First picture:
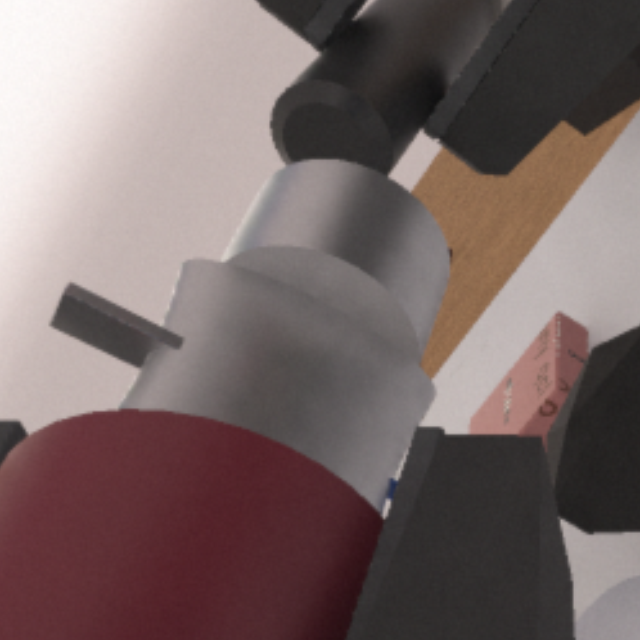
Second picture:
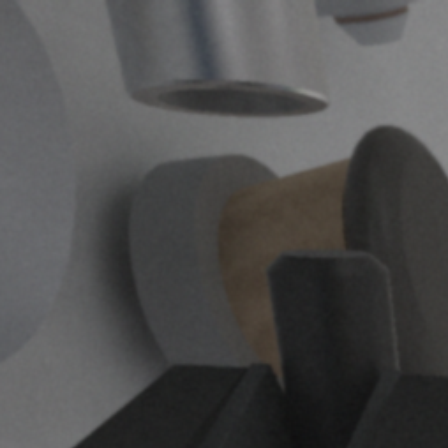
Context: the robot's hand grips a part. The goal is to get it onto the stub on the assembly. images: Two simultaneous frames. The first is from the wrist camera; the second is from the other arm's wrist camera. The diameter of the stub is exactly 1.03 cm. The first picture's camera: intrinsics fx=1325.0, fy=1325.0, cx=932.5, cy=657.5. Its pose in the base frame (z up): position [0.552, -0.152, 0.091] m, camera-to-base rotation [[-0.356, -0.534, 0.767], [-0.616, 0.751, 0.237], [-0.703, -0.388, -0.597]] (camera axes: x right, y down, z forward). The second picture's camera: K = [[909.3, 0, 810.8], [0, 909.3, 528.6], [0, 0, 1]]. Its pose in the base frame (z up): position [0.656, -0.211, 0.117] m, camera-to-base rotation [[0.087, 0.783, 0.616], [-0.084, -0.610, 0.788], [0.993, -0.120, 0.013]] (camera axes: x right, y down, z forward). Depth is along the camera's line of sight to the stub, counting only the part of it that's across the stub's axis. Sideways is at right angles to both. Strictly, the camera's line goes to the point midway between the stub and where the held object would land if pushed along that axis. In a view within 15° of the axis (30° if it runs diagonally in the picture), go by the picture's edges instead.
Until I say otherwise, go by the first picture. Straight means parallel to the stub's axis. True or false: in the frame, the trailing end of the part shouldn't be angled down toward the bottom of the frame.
True
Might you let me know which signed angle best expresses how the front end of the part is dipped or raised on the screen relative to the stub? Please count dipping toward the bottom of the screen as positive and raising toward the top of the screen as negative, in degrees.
-9°
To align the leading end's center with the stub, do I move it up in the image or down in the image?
up
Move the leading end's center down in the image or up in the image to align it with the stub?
up
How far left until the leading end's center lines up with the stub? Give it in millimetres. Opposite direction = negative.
4.6
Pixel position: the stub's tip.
[327, 146]
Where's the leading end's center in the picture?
[354, 244]
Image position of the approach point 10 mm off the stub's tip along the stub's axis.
[291, 189]
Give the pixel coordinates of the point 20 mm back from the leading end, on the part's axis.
[286, 396]
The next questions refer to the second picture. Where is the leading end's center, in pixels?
[233, 102]
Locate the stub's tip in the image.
[326, 253]
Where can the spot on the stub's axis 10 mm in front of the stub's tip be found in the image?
[311, 136]
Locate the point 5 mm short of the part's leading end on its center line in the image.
[221, 38]
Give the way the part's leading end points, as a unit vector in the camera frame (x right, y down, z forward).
[0.04, 0.96, 0.26]
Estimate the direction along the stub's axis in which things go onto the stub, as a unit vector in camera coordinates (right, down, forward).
[-0.06, 0.93, 0.37]
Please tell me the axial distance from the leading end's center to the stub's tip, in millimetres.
12.4
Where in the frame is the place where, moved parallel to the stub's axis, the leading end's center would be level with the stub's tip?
[257, 250]
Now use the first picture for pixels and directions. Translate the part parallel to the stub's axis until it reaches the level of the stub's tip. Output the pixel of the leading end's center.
[392, 187]
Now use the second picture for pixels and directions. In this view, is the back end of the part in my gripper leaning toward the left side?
Yes
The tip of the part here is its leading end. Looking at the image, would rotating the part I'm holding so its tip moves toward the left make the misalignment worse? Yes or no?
No
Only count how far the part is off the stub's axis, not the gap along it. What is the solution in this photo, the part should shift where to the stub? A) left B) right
B
